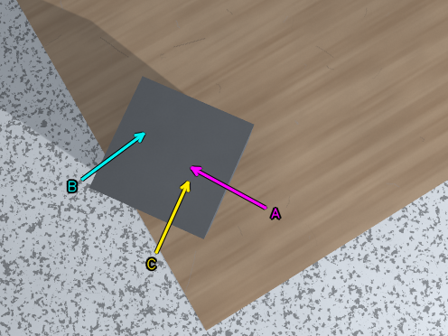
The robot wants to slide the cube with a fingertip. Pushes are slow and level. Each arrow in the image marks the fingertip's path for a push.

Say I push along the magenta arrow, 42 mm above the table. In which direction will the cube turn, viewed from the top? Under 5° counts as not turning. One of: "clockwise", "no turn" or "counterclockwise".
no turn
